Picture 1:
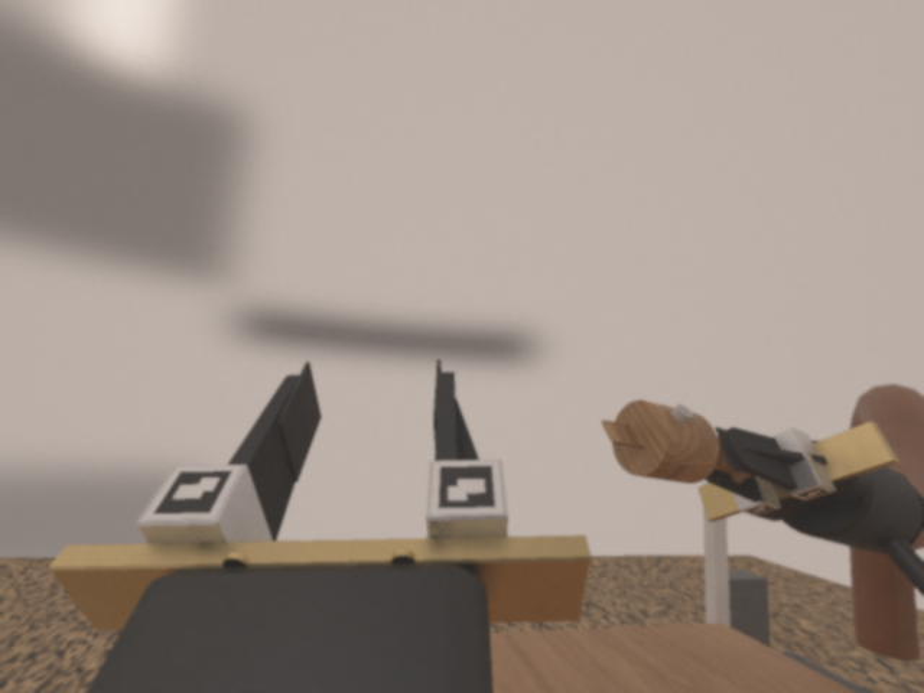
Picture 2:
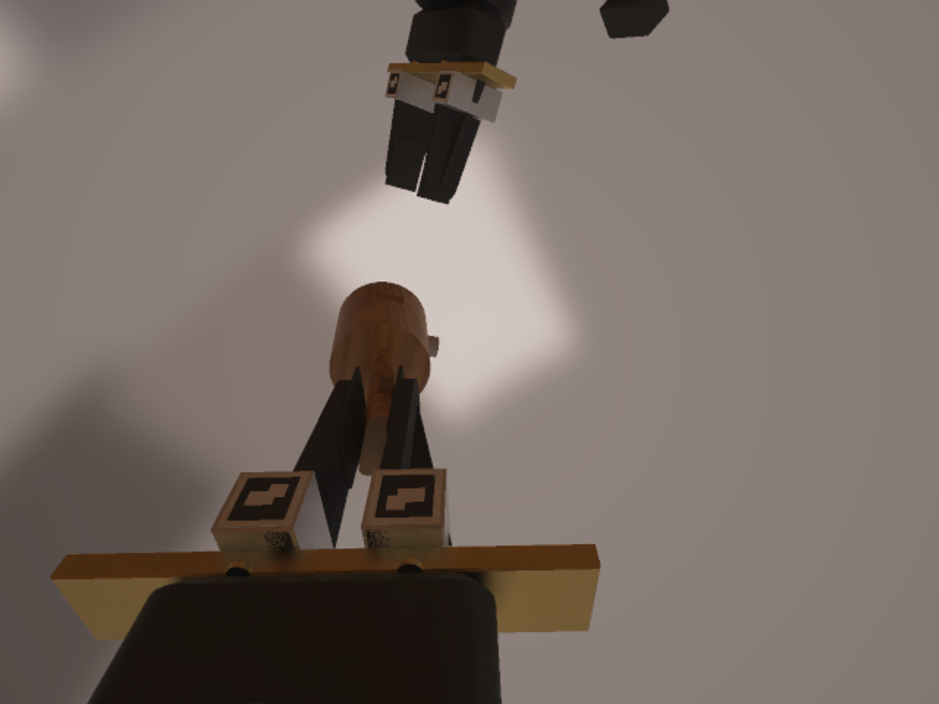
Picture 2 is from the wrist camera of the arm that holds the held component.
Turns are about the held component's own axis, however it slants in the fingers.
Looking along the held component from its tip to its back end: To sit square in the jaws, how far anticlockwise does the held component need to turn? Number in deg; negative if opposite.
-16

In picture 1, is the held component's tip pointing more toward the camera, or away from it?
Toward
